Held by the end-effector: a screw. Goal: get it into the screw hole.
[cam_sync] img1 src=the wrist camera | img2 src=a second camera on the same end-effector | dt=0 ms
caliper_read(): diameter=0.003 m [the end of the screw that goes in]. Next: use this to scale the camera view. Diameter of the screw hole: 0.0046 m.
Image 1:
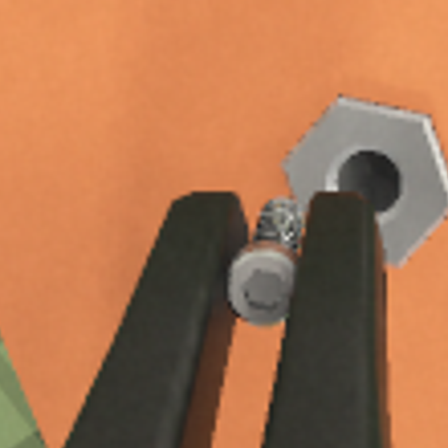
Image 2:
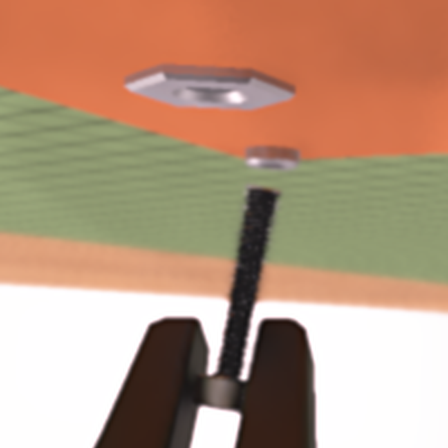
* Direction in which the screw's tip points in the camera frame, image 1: [-0.15, -0.29, 0.95]
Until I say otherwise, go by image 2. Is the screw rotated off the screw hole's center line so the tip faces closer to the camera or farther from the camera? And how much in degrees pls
3° closer
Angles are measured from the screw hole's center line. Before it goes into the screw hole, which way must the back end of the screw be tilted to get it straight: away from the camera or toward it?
The back end must be tilted 3° toward the camera.
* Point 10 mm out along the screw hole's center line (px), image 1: [336, 223]
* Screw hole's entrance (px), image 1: [367, 185]
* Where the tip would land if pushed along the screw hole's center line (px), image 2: [265, 94]
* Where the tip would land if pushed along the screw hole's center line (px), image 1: [305, 191]
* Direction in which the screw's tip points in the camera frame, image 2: [0.19, -0.98, -0.02]
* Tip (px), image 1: [281, 218]
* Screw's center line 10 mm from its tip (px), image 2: [239, 317]
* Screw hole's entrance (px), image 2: [210, 95]
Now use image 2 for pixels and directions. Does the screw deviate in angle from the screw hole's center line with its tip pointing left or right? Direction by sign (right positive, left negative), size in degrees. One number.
10
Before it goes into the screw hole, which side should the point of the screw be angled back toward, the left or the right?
It should be angled back toward the left.
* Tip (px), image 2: [264, 188]
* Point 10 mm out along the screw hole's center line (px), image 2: [208, 226]
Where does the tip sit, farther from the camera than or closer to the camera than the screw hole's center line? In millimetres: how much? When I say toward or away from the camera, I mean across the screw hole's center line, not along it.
1.5 mm closer
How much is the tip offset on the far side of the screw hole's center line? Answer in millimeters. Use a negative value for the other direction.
-1.5
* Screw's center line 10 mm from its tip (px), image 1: [271, 257]
